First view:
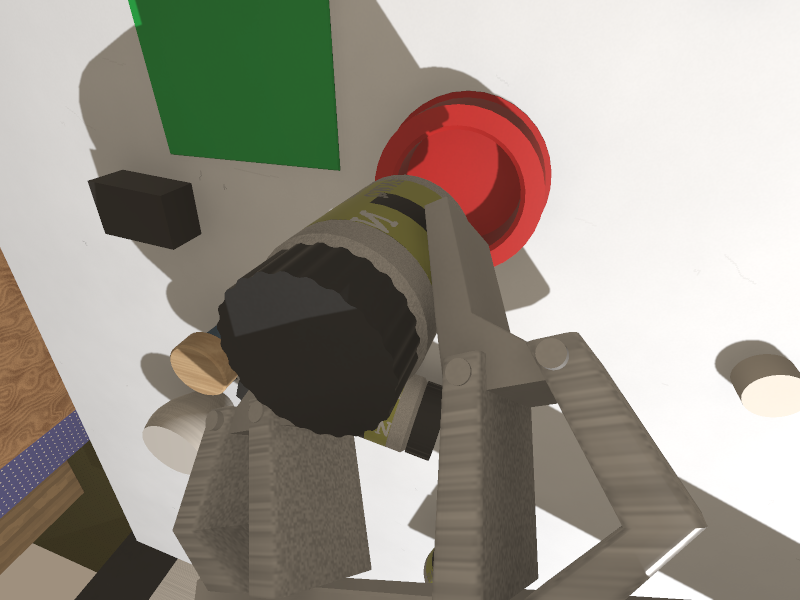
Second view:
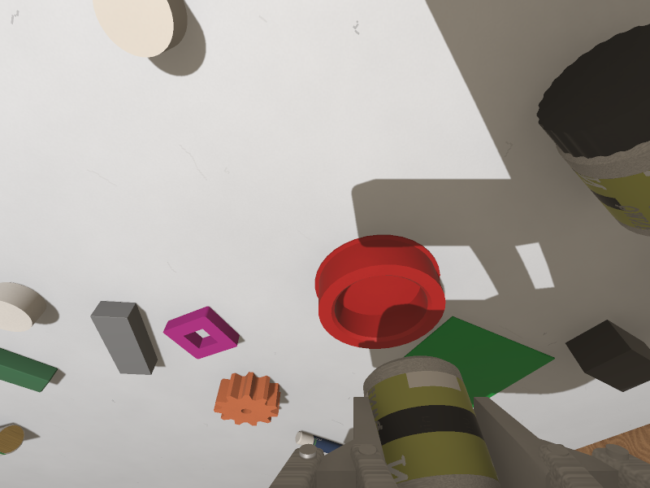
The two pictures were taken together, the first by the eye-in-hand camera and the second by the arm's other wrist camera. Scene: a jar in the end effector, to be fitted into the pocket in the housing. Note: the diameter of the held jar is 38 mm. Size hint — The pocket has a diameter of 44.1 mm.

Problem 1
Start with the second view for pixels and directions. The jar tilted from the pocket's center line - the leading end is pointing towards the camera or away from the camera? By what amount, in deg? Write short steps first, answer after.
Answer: If it were straight, the jar would be seen about 61° from end-on
It's seen about 64° from end-on
Its rear end leans 64 - 61 = 3° away from the camera, so its leading end points towards the camera
Answer: 3° towards

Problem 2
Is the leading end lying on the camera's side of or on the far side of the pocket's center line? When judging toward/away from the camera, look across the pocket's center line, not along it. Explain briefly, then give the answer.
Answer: The second view: leading end at [410, 378], pocket at [381, 311]
The first view: leading end at [409, 239], pocket at [454, 197]
Let g be the gap along the axis, d the offset away from the second view's camera, and s the offset to the right in the second view
s ≈ 6.8 mm
In the second view it looks 27.4 mm out along the axis: 0.77 g + 0.64 d - 0.02 s = 27.4
In the first view it looks -5.4 mm across the axis (right is positive): -0.92 d - 0.39 s = -5.4
Solving: g = 33.3 mm, d = 3.0 mm
Answer: Far side

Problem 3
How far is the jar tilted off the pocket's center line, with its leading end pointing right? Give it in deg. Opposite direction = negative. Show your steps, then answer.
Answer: Leading end at [410, 378]
30 mm back along its center line: [430, 465]
If it were straight, that would be at [428, 464]
The difference has a component of 2.4 px right
At about 3.1 px/mm, that's 2.4 / 3.1 = 0.8 mm
Its rear end leans asin(0.8 / 30) = 2° that way, so its leading end points left
Answer: -2
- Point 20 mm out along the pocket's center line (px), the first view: [443, 218]
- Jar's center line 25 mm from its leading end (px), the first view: [376, 277]
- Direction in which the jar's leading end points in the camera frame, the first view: [0.34, -0.49, 0.80]
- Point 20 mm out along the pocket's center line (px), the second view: [387, 348]
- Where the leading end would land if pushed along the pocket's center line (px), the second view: [396, 313]
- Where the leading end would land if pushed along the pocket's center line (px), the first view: [434, 202]
